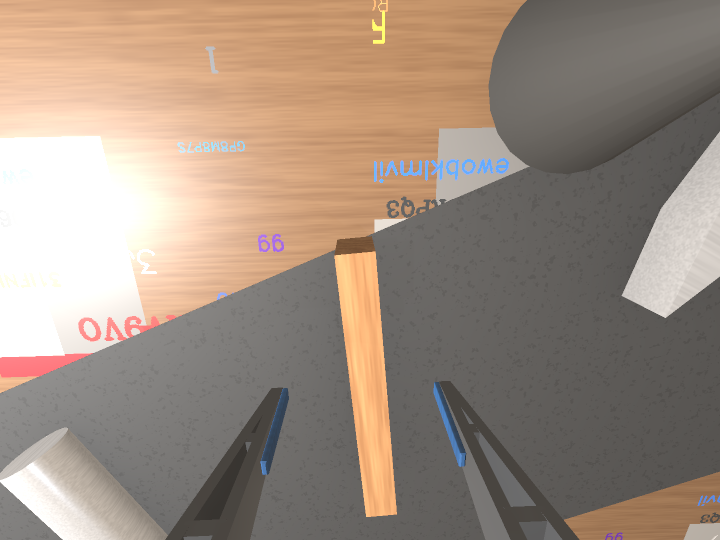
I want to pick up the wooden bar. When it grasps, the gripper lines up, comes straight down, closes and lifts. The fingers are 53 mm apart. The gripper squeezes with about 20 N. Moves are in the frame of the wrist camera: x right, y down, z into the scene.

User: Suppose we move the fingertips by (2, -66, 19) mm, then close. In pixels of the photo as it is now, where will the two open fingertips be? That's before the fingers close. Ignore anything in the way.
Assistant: (303, 220) and (428, 215)

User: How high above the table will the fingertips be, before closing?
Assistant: 12 mm

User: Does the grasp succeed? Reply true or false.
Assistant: false

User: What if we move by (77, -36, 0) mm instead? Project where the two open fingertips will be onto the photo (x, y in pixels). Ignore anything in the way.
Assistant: (500, 293) and (644, 287)
